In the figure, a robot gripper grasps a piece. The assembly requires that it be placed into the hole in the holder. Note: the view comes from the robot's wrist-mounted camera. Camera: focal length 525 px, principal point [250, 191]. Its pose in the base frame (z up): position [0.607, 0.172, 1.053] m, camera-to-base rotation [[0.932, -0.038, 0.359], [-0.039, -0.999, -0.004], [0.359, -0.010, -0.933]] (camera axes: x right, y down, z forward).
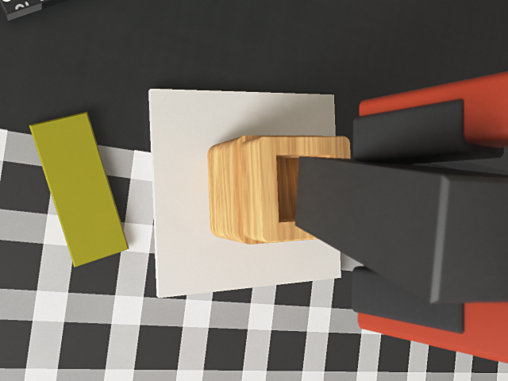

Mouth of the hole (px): [307, 187]
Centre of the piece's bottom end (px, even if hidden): [329, 191]
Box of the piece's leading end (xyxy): [296, 158, 360, 223]
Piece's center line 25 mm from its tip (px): [363, 202]
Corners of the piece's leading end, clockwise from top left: [300, 158], [360, 161], [356, 223], [296, 222]
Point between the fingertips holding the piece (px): [375, 213]
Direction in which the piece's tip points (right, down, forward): [-0.21, -0.11, 0.97]
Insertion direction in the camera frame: [-0.36, 0.01, 0.93]
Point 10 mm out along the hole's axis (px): [322, 187]
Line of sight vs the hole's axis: 27°
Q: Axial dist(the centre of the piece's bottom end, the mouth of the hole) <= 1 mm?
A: No
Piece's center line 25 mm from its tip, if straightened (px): [376, 191]
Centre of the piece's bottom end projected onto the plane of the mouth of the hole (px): [307, 192]
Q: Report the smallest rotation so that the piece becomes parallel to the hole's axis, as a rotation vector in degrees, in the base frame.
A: [-6, 9, 0]
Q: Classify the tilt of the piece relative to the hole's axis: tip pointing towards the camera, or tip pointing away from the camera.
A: Away
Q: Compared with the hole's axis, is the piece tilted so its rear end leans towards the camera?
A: Yes
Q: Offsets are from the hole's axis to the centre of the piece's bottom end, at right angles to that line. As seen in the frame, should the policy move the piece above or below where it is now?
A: Above
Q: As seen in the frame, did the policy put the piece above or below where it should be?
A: Below
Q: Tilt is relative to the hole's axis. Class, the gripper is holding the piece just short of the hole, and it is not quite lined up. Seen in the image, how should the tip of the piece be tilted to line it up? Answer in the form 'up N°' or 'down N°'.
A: down 6°
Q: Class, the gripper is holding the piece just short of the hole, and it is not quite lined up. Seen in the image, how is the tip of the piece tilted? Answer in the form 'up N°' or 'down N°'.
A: up 6°
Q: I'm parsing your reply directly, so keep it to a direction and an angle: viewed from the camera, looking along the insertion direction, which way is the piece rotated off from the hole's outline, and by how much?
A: clockwise 4°
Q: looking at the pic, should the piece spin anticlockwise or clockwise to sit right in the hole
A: anticlockwise
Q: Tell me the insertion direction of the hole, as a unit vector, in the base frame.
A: [0.00, 0.00, -1.00]
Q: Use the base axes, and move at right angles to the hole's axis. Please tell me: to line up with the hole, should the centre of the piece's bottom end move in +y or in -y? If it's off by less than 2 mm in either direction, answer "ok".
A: ok
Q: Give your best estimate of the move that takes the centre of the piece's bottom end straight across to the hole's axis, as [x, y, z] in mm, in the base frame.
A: [0.0, 1.5, 0.0]
